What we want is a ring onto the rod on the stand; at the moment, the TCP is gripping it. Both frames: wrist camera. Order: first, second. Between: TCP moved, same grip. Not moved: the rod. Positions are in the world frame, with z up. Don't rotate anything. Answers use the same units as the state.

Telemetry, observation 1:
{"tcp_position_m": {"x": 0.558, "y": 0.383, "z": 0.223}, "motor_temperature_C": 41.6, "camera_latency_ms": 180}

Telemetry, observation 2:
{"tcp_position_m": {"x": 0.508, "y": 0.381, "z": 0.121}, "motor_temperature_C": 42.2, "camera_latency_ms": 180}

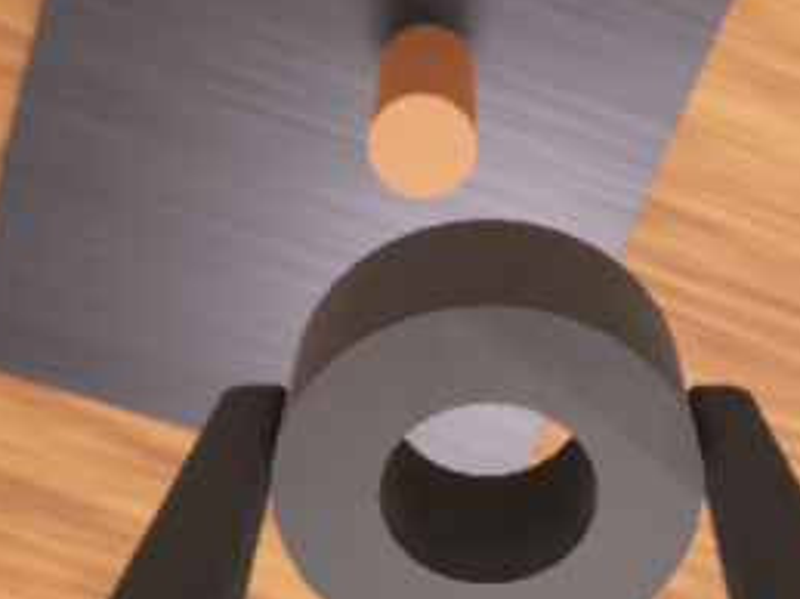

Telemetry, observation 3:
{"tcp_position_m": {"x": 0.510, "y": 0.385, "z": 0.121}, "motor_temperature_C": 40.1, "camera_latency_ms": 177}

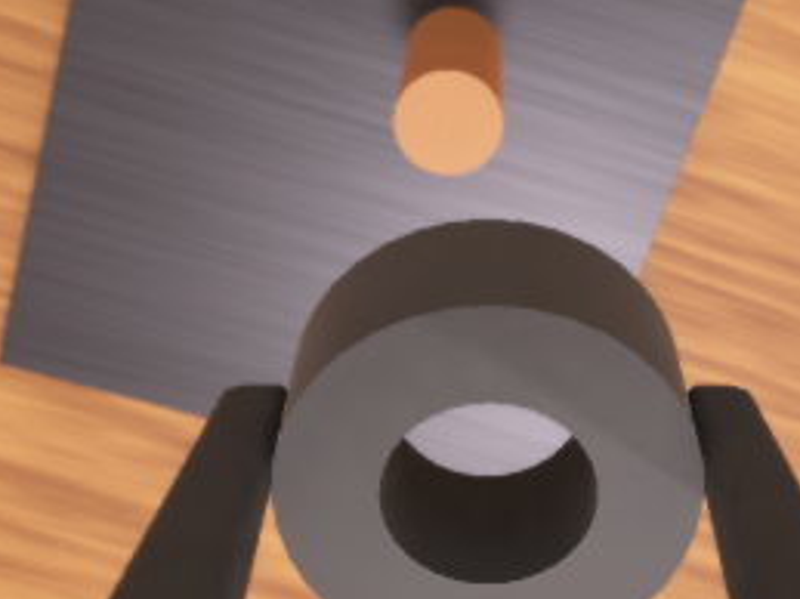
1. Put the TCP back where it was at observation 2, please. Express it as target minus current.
{"x": -0.002, "y": -0.004, "z": 0.000}

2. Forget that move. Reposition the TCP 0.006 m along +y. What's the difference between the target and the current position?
{"x": 0.000, "y": 0.006, "z": 0.000}
